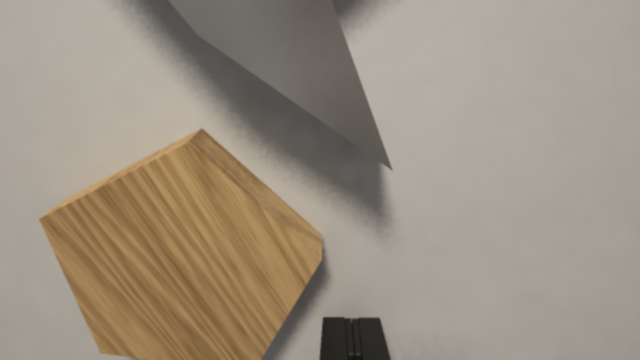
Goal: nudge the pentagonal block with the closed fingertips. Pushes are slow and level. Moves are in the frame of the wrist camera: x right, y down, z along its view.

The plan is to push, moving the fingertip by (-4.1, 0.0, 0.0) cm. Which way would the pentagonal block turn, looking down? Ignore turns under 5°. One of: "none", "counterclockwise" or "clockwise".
clockwise

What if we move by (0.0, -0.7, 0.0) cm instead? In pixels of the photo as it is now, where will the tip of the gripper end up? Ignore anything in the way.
(350, 307)
